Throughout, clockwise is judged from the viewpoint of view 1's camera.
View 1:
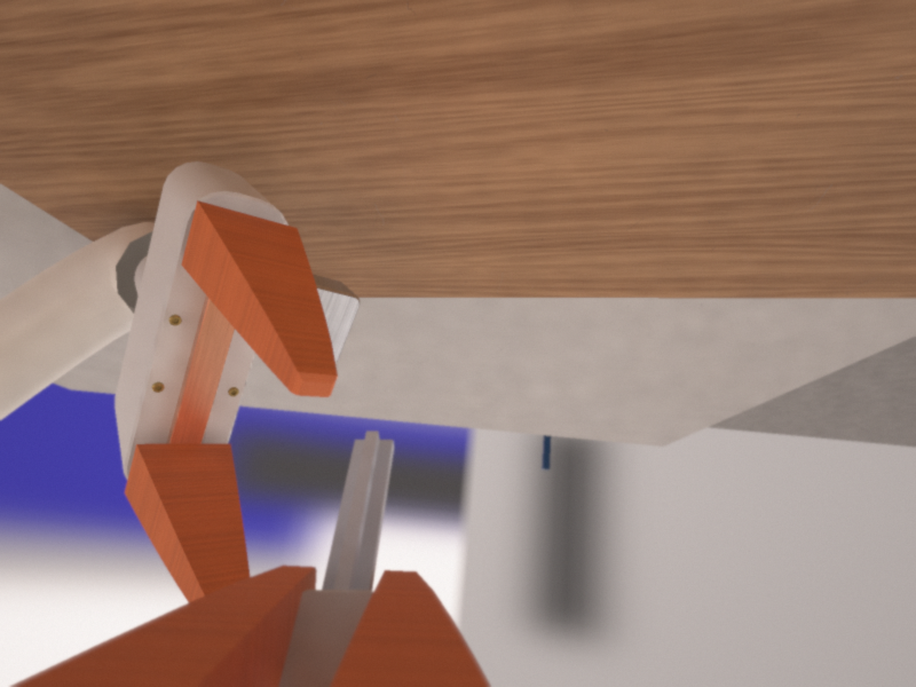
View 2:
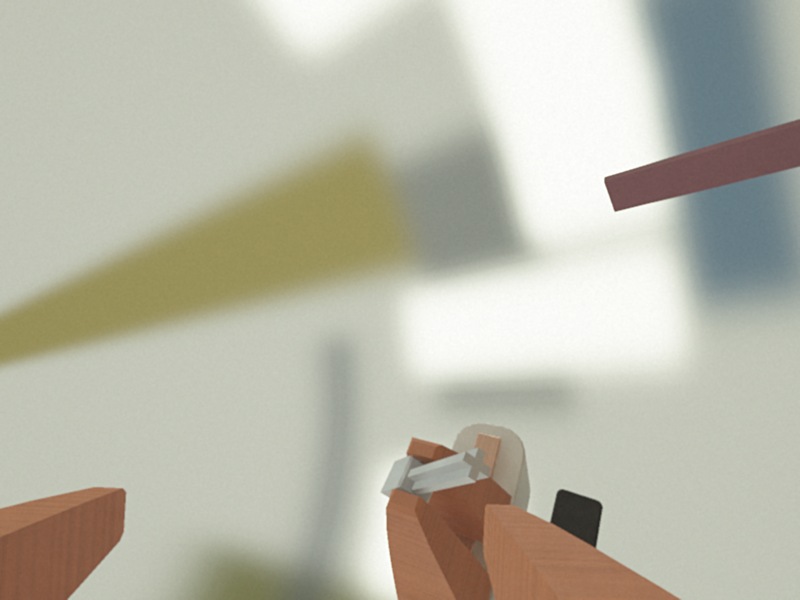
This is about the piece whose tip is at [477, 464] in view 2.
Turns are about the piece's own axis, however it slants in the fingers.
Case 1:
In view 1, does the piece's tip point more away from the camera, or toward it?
Away
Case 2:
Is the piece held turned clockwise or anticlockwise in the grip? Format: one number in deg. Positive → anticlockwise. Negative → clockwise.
4
